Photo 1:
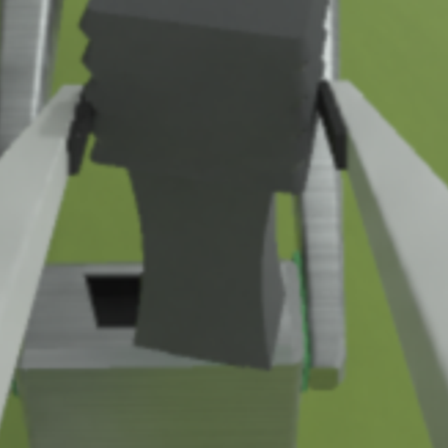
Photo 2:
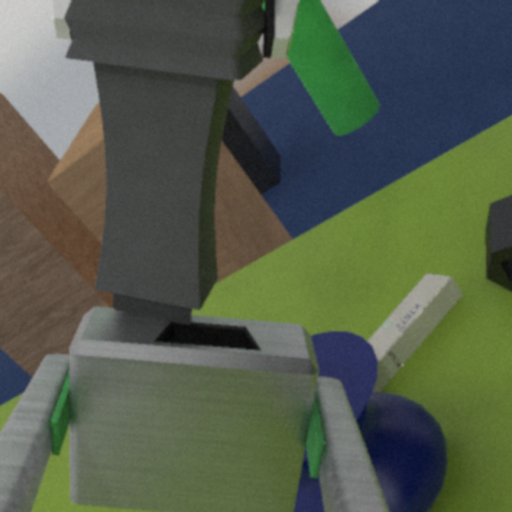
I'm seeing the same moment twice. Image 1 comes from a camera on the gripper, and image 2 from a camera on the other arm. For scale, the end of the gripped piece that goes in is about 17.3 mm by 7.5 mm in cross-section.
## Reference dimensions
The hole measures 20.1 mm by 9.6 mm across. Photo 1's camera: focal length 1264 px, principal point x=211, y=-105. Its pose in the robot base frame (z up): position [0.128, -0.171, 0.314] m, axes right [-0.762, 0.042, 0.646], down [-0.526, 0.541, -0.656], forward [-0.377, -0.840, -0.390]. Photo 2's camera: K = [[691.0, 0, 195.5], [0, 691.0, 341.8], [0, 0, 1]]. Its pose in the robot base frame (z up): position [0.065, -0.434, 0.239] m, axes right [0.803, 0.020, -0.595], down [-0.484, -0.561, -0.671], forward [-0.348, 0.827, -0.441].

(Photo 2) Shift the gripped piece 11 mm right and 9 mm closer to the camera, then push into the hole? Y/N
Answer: No. Swing the gripped piece's tail end 6° farther from the camera, pivoting on its tip. Twist it 13° counterclockwise, as seen from its tail end. Then make that move, and slide it straight in.
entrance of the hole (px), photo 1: x=144, y=299
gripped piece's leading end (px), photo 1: x=210, y=342
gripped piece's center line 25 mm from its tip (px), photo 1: x=210, y=242
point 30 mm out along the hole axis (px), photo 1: x=136, y=193
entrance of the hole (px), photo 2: x=208, y=334
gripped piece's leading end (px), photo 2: x=156, y=309
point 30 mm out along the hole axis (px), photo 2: x=222, y=188
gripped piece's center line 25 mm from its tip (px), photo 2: x=161, y=198
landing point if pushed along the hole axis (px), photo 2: x=156, y=312
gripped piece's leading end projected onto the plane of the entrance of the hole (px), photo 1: x=210, y=344
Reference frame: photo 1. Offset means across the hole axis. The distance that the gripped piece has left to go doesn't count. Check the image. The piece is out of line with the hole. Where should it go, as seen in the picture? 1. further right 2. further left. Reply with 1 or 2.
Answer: 2
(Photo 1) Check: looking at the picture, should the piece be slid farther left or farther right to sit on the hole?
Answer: Farther left
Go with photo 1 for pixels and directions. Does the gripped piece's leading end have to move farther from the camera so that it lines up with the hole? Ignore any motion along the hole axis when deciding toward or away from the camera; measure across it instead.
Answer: yes
